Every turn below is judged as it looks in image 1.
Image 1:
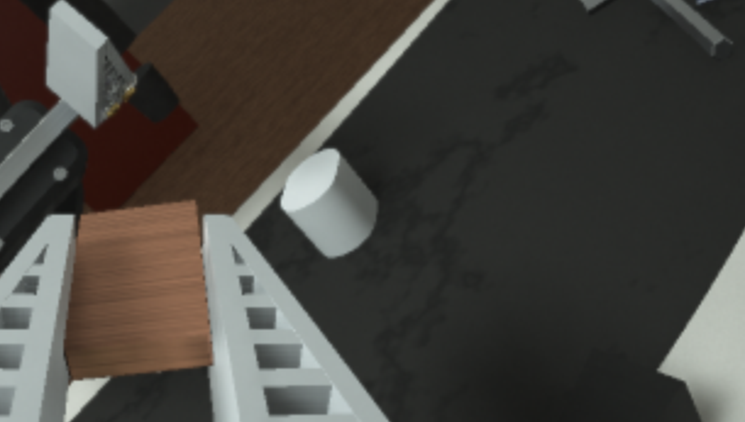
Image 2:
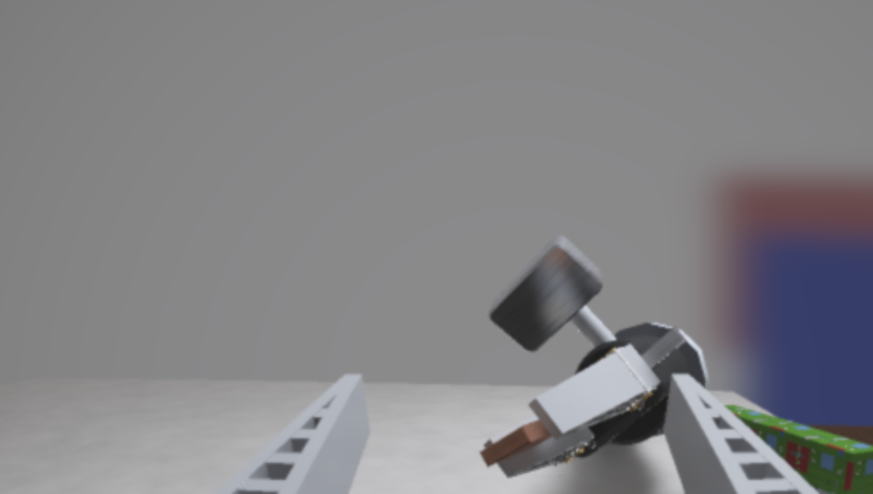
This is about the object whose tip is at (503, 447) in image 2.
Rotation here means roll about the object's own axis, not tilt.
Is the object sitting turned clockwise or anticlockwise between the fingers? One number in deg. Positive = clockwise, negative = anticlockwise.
-9

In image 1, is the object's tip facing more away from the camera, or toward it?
away

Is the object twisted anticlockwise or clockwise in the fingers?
anticlockwise
